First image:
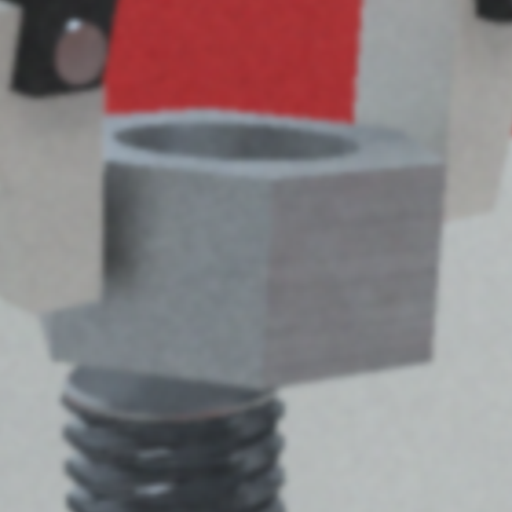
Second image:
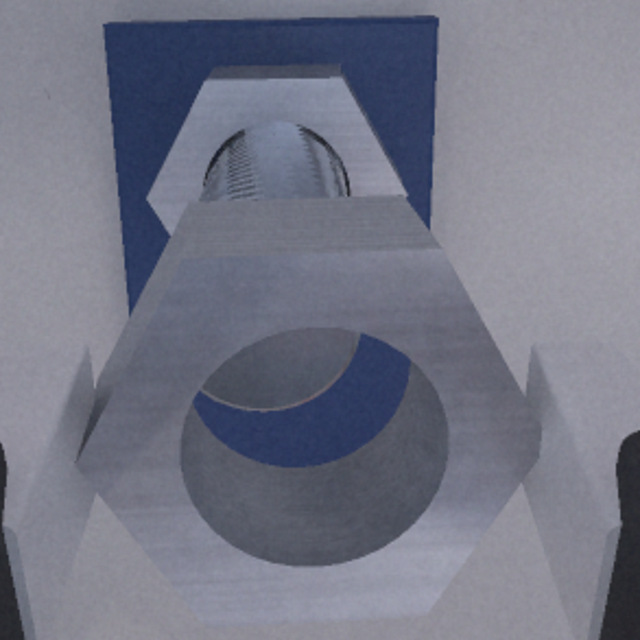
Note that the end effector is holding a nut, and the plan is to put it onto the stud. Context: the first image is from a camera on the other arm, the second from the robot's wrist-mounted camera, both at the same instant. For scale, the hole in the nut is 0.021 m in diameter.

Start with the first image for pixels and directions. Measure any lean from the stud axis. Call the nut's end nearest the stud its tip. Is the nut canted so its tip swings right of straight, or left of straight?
Left
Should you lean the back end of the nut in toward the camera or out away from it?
toward
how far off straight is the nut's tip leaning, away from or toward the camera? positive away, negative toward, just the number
-3°
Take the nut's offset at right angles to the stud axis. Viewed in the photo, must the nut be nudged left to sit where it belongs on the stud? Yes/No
Yes
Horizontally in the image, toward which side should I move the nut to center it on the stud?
The left.
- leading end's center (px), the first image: (227,336)
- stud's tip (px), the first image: (172,373)
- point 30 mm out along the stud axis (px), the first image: (161,28)
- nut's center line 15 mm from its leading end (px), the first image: (235,164)
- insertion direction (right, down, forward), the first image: [0.03, 0.94, 0.34]
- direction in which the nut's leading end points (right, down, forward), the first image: [-0.04, 0.96, 0.29]
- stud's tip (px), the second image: (261,322)
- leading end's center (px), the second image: (298,368)
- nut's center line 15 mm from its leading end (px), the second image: (313,442)
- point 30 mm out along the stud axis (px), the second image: (241,476)
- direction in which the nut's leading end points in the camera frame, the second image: [-0.07, -0.41, 0.91]
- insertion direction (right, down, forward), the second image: [0.02, -0.41, 0.91]
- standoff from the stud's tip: 3.4 mm
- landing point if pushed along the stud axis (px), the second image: (299,354)
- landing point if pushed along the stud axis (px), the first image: (227,374)
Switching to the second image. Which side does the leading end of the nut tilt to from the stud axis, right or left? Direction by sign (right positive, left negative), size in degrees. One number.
-5
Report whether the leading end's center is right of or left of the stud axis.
right
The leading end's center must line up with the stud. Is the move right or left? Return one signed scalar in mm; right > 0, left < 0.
-3.8
